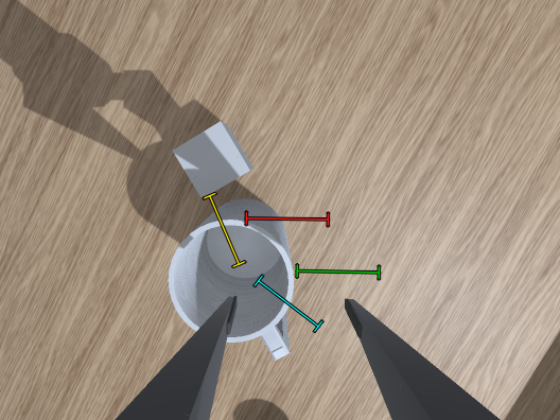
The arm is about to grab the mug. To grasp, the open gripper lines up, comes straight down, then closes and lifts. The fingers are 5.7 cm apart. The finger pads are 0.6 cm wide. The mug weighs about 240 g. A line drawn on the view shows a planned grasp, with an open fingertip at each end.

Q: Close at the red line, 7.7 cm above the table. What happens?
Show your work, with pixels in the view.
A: Open fingertips: [246, 218] and [328, 219]
Way in: a finger hits the mug at [241, 225].
Answer: A finger hits the mug on the way in.
